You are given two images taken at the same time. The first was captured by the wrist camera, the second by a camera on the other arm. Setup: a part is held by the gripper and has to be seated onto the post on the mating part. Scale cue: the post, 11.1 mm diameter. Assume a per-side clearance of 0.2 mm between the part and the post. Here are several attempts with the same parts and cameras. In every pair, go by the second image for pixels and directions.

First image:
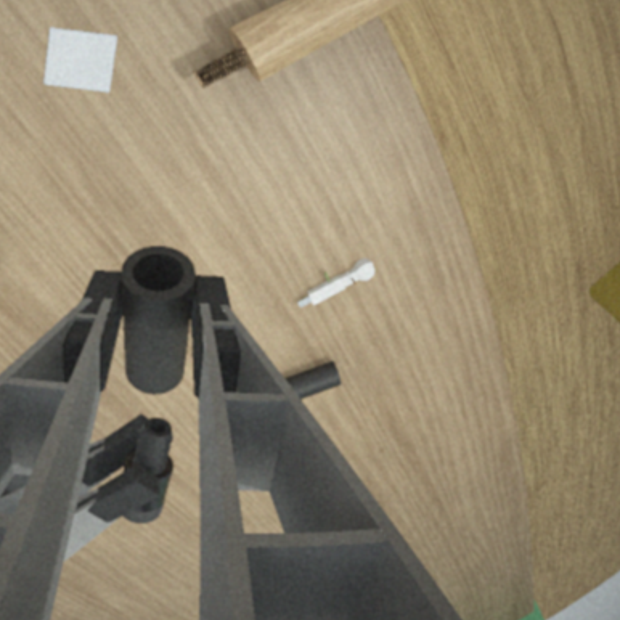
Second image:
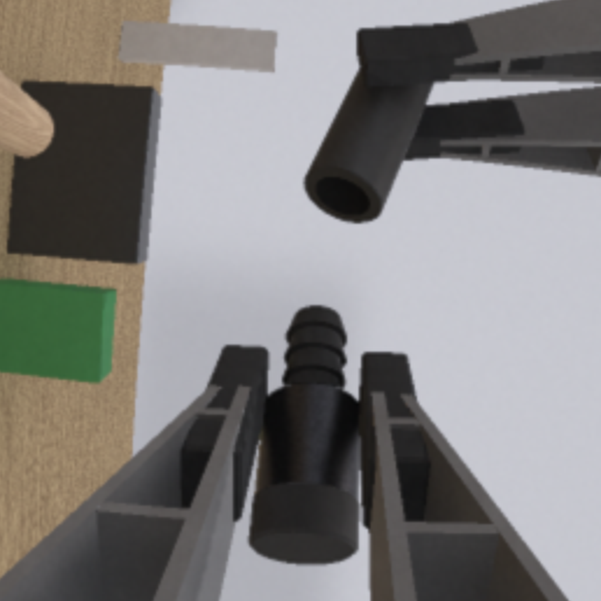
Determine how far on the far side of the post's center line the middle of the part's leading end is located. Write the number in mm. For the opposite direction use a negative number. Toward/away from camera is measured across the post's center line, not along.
-4.9
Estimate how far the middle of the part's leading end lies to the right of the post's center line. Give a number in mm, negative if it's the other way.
3.7
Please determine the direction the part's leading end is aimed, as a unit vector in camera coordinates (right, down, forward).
[-0.40, 0.81, -0.43]

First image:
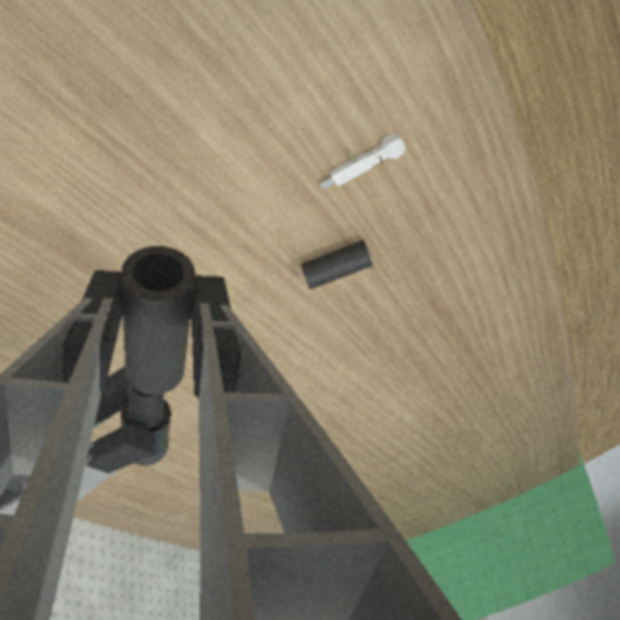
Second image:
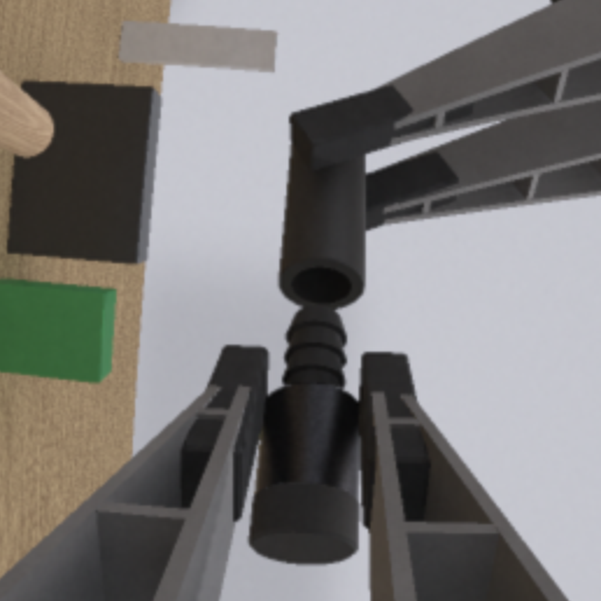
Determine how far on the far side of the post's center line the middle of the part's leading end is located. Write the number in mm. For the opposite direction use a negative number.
2.3
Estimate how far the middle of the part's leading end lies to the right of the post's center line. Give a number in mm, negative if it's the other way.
0.4
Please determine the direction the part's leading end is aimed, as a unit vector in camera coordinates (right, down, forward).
[-0.09, 0.81, -0.58]

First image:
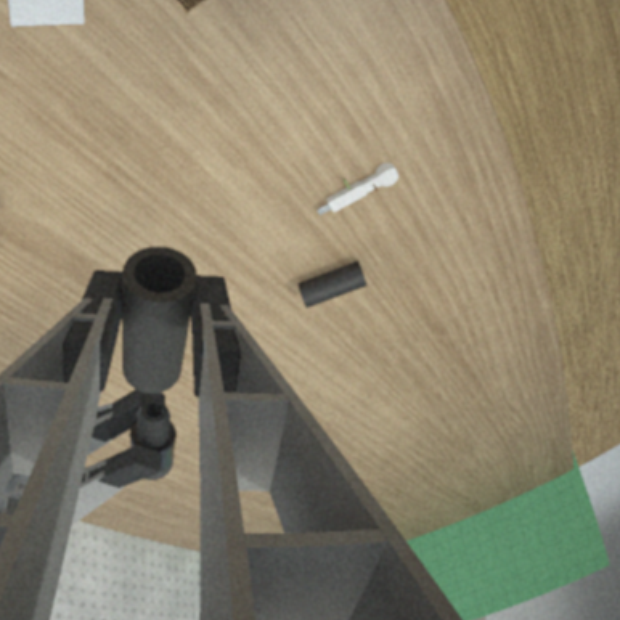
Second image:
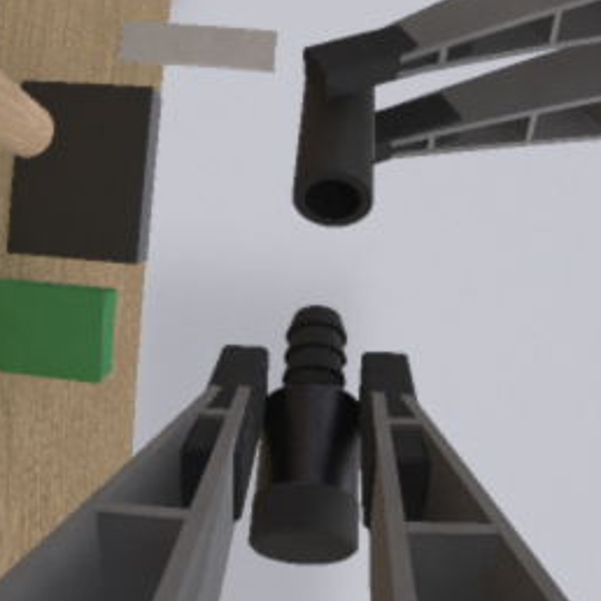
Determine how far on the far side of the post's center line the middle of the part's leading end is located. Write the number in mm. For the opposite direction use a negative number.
-1.2
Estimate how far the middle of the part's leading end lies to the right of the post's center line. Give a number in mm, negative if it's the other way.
1.9
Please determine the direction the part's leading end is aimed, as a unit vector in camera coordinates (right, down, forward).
[-0.11, 0.79, -0.60]

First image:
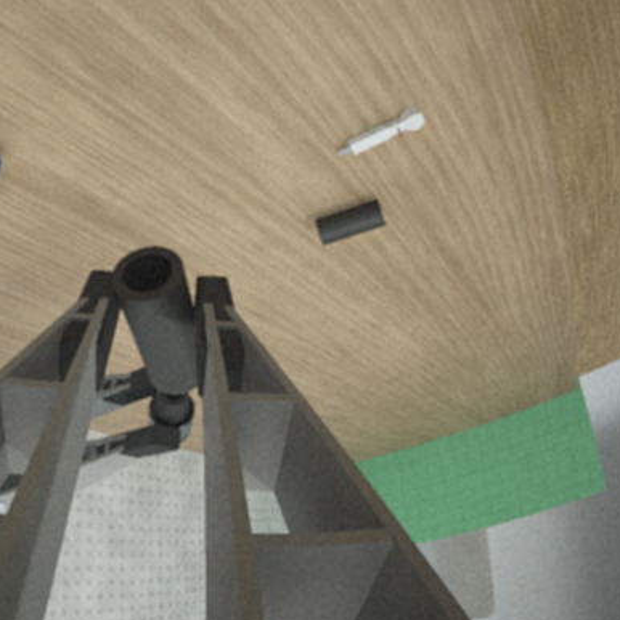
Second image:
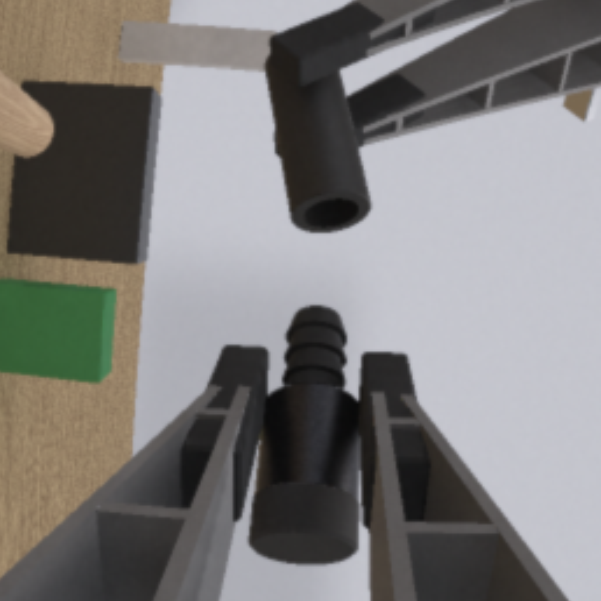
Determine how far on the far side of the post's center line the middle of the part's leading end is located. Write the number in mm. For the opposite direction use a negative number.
0.6
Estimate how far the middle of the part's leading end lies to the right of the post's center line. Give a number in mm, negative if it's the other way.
1.7
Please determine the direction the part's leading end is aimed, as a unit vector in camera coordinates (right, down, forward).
[0.12, 0.91, -0.40]

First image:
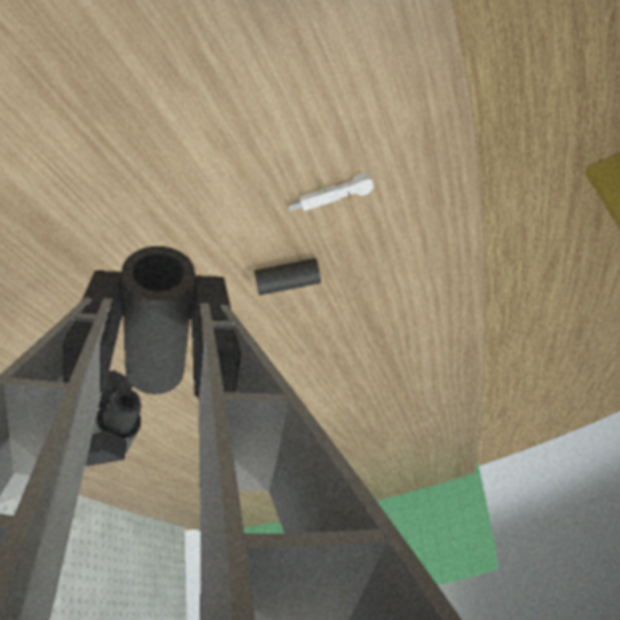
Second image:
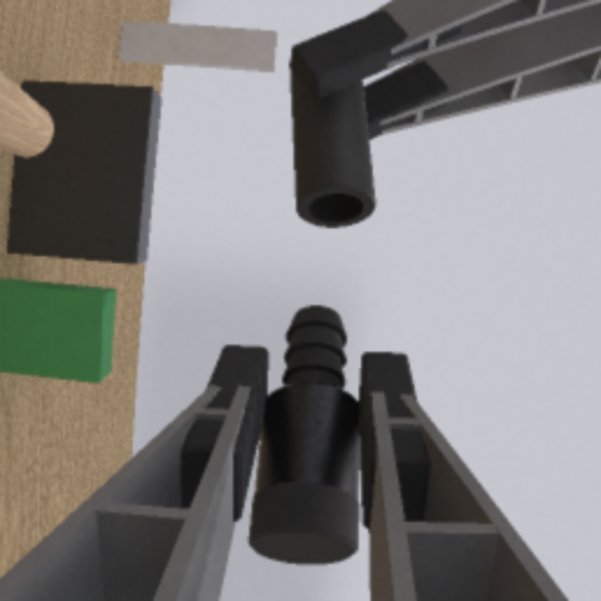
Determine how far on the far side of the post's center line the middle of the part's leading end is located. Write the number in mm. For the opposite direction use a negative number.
2.7
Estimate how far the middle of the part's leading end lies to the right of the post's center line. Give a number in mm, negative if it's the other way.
2.6
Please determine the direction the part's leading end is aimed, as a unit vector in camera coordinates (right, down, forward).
[0.01, 0.91, -0.41]

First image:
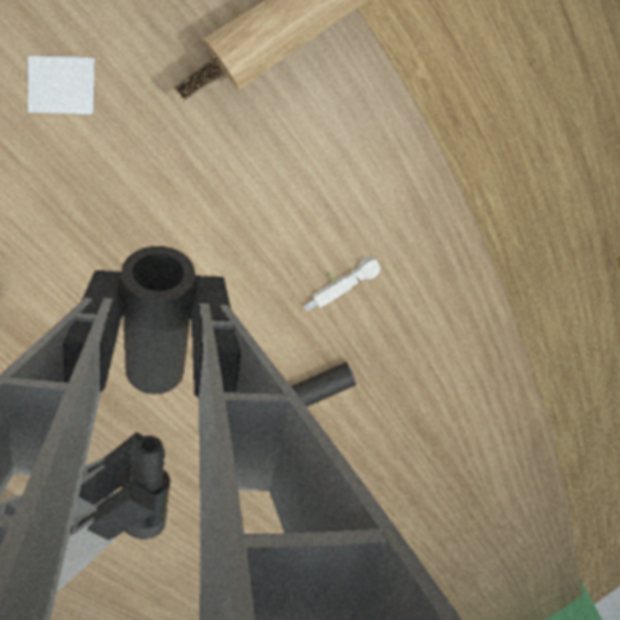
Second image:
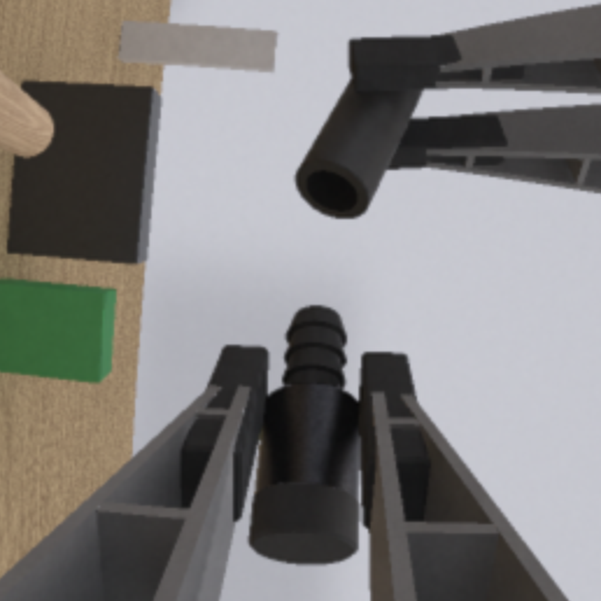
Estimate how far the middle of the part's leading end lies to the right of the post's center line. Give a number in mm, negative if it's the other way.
1.5
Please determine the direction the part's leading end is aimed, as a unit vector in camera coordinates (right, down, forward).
[-0.41, 0.76, -0.51]
